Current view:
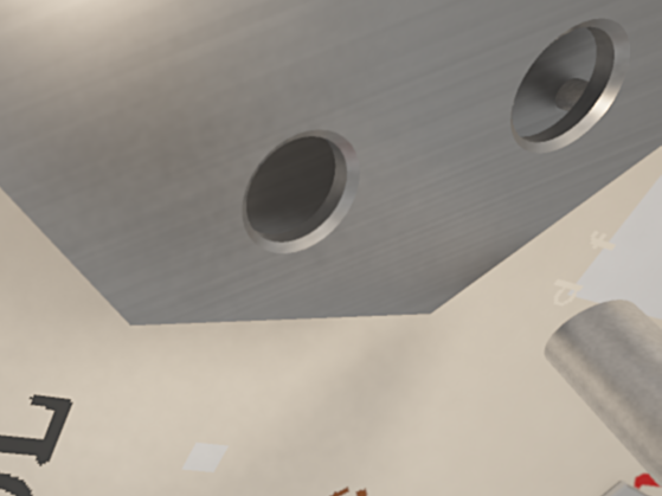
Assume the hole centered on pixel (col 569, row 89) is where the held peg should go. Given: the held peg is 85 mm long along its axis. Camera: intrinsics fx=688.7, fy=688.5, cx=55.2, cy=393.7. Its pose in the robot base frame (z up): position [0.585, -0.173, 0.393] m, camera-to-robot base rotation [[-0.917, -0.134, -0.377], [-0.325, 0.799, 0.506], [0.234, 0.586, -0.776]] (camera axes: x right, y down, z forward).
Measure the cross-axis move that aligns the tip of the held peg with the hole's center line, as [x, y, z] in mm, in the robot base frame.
[26.6, -29.8, 0.0]
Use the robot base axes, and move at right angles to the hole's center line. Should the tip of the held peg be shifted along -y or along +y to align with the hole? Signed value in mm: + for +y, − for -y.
-29.8
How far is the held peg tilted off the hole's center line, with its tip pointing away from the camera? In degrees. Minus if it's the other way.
1
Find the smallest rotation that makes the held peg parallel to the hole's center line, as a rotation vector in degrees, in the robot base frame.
[11, -2, 0]
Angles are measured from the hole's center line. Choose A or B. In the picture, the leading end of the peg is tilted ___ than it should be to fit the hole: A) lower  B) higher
B
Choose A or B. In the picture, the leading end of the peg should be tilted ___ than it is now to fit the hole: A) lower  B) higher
A
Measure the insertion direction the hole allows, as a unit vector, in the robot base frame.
[0.00, 0.00, -1.00]
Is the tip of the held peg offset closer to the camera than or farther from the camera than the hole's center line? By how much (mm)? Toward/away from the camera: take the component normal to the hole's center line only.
Farther, 28.2 mm
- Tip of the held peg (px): x=590, y=333
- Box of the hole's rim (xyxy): [518, 28, 621, 145]
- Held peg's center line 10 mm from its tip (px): x=632, y=376
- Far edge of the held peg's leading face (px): x=615, y=343
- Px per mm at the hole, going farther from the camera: 5.0
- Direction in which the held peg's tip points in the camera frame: [-0.13, -0.72, 0.68]
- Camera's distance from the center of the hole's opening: 12.8 cm
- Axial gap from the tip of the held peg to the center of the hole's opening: 9.1 mm
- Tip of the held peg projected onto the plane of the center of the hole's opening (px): x=547, y=307
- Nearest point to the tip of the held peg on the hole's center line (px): x=626, y=106
